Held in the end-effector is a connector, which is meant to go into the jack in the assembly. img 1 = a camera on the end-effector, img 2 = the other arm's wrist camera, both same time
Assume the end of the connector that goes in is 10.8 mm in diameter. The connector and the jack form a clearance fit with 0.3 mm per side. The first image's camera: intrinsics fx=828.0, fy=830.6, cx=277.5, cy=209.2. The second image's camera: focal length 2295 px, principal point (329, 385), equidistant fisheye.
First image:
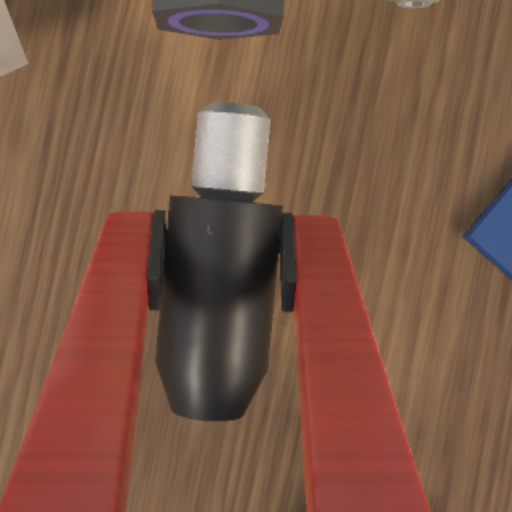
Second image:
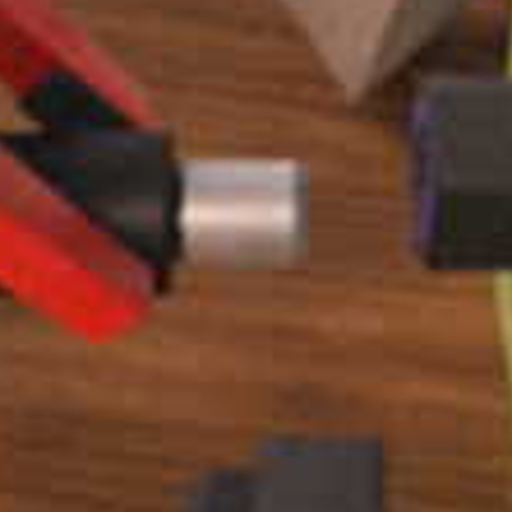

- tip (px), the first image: (235, 105)
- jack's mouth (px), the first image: (218, 23)
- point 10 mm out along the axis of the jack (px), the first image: (216, 92)
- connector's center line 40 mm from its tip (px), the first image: (210, 375)
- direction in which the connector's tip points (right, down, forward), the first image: [0.09, -1.00, -0.02]
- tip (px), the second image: (310, 215)
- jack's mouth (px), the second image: (421, 172)
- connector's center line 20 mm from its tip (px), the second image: (111, 214)
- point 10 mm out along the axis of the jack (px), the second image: (322, 171)
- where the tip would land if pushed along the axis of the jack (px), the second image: (421, 215)
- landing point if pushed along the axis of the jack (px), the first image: (236, 29)

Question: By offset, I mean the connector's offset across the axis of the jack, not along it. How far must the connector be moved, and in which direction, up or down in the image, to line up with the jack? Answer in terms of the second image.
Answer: 4.4 mm up

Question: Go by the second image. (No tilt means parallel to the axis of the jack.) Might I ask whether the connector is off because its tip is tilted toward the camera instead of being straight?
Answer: Yes

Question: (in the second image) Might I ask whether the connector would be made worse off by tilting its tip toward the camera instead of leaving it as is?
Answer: Yes
